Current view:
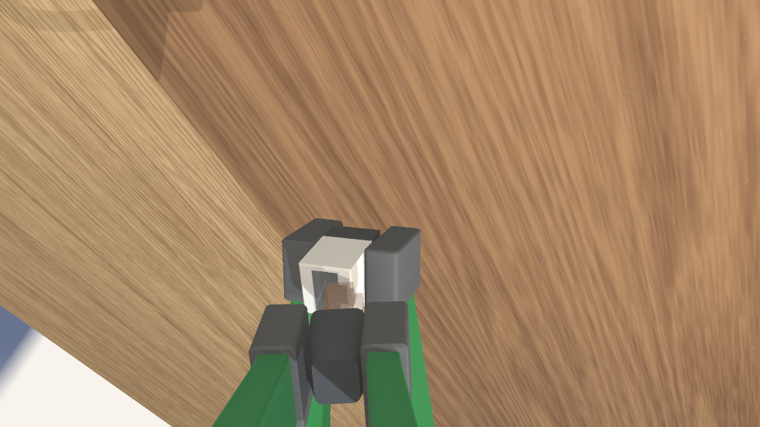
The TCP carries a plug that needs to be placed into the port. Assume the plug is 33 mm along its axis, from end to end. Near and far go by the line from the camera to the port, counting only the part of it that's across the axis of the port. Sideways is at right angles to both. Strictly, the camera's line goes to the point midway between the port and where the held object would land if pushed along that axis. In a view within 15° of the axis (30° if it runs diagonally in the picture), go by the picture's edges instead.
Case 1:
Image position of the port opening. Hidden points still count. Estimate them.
(326, 292)
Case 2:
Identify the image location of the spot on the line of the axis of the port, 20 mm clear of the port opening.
(292, 336)
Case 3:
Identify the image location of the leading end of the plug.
(341, 302)
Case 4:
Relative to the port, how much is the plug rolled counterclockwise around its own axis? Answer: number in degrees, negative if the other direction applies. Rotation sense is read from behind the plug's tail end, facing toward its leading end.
0
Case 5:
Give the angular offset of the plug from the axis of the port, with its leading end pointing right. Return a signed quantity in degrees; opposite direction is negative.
-15
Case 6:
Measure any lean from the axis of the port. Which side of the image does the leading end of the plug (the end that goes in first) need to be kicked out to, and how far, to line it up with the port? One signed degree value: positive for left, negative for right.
-15°
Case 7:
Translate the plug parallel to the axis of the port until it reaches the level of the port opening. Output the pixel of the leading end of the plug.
(344, 298)
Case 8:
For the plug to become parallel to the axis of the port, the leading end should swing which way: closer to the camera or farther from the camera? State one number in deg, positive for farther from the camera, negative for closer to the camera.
-14
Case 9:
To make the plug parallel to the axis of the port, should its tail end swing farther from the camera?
yes
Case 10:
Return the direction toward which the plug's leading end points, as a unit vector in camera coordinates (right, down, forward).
[-0.02, -0.38, 0.92]
